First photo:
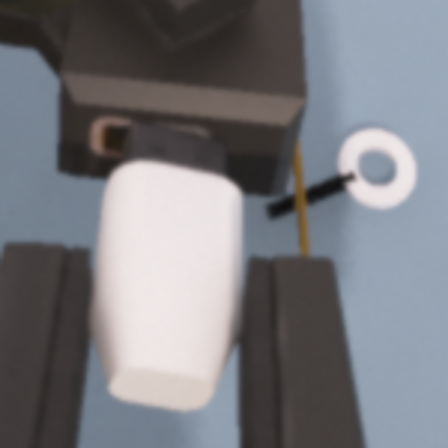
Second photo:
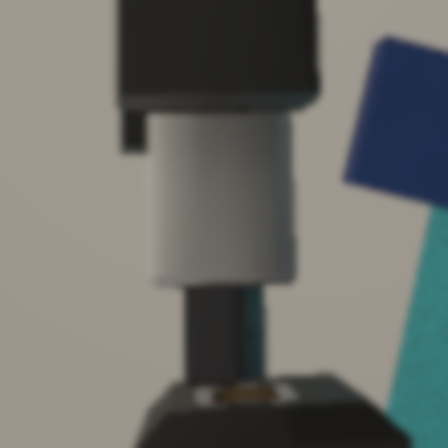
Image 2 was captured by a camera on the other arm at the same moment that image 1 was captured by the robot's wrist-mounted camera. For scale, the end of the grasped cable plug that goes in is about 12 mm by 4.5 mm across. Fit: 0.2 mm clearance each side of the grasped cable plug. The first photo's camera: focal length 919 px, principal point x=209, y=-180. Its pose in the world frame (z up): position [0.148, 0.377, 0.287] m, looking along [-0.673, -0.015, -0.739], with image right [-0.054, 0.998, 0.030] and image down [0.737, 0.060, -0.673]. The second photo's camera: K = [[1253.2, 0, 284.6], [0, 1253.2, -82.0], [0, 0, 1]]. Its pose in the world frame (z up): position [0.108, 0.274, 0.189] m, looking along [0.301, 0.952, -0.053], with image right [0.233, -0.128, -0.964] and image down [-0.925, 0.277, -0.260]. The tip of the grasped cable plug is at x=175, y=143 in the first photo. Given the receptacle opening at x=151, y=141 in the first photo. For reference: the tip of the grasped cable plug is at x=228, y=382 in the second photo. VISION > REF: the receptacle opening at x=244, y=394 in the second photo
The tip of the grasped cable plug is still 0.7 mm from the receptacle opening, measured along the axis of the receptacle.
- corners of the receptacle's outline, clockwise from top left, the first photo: x=101, y=122, x=203, y=133, x=199, y=160, x=99, y=149
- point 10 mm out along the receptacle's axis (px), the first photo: x=142, y=215
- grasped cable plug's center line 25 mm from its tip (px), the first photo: x=163, y=358
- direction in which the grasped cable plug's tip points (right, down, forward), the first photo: [0.02, -0.53, 0.84]
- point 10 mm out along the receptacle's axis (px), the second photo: x=239, y=251
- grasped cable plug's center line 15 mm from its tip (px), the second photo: x=224, y=178
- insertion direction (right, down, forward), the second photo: [0.05, 0.96, -0.27]
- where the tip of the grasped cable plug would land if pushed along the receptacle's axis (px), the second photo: x=228, y=391
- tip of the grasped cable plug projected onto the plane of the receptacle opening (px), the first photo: x=176, y=138
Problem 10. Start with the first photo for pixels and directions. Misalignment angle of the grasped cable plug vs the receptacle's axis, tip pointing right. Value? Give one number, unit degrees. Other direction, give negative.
-1.6
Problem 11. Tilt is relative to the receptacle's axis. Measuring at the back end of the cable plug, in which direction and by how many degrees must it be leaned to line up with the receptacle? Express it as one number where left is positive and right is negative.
+1.6°
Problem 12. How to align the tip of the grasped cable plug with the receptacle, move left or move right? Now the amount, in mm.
left, 3.0 mm
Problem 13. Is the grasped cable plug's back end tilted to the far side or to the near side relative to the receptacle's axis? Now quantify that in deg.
far side, 1.0°
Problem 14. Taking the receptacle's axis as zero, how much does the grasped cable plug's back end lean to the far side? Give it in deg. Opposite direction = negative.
1.0
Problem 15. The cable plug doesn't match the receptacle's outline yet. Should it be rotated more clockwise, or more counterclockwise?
It should be rotated more counterclockwise.
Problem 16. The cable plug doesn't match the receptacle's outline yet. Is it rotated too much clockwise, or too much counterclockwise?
It's rotated too much clockwise.
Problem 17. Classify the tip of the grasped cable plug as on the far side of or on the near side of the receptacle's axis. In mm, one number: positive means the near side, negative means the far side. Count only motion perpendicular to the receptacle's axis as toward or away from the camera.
1.1
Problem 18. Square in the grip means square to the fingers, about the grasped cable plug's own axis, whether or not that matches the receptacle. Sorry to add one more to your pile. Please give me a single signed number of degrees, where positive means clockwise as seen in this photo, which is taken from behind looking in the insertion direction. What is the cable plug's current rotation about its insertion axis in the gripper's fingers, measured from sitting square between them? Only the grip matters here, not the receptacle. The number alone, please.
14.2
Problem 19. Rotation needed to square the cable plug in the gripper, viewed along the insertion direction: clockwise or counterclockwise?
Counterclockwise
